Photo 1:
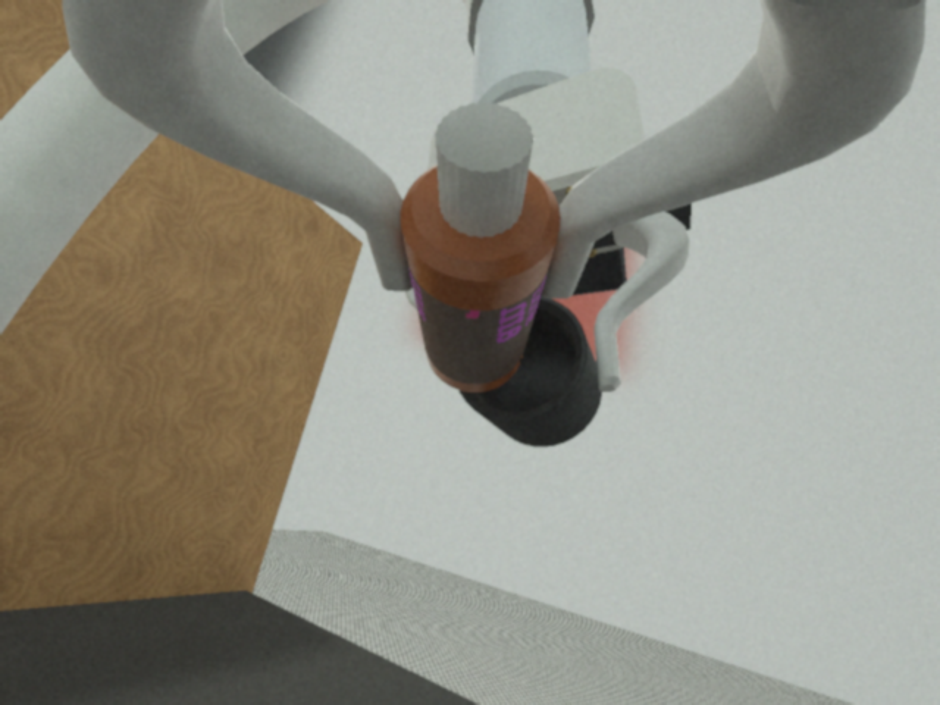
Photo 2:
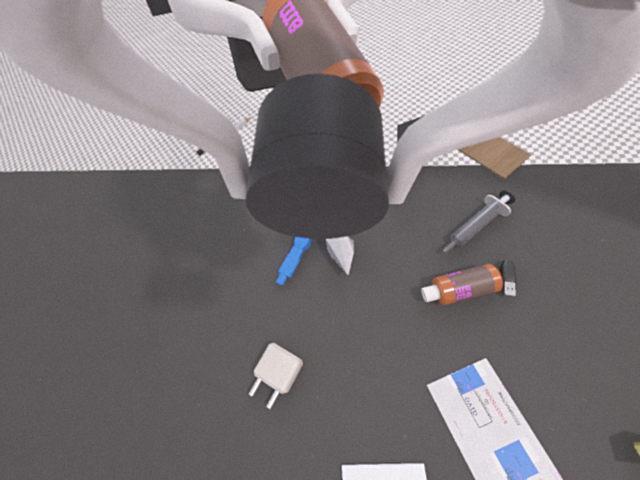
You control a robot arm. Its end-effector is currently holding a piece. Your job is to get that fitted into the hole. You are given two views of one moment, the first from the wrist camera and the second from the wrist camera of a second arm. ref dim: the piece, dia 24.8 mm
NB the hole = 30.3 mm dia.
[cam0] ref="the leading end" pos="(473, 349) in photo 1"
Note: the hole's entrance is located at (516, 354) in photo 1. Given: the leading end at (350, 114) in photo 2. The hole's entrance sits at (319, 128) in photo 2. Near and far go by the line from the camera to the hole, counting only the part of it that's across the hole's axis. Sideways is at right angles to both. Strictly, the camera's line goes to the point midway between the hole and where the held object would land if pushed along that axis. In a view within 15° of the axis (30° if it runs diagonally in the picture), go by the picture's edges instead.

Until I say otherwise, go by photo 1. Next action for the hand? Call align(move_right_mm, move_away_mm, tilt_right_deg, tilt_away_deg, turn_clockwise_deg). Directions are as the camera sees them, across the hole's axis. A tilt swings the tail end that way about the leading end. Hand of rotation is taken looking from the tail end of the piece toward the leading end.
align(7.6, -5.3, -18, 15, 0)
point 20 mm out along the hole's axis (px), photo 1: (489, 319)
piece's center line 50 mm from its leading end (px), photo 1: (480, 215)
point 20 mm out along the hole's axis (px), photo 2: (321, 82)
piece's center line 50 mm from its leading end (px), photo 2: (294, 21)
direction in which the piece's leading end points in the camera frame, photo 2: [0.38, 0.85, -0.37]
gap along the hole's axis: 6.8 mm
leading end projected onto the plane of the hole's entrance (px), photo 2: (350, 130)
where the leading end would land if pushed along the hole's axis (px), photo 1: (483, 359)
